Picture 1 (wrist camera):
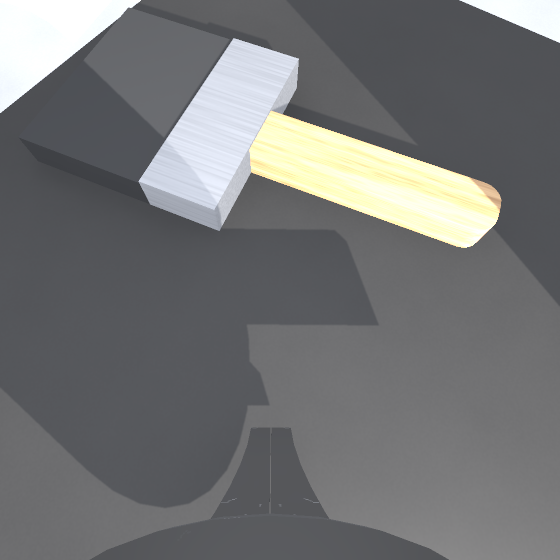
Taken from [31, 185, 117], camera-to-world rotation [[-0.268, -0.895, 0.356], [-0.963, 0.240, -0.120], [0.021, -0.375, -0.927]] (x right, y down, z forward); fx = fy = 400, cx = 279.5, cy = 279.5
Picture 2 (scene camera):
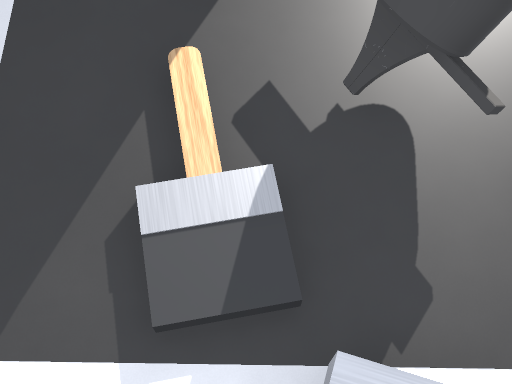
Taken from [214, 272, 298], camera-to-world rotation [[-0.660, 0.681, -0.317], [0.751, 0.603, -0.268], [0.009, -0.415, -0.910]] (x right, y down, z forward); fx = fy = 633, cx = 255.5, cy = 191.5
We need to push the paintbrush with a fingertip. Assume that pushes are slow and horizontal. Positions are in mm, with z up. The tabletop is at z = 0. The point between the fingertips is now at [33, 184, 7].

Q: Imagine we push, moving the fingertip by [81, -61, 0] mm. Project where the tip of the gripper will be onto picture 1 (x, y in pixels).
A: [379, 143]

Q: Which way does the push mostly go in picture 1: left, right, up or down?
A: up

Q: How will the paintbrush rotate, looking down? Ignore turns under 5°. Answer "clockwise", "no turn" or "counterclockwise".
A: counterclockwise

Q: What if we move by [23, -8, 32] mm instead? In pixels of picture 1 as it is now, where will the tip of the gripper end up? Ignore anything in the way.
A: [281, 304]

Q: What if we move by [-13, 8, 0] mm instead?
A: [252, 499]
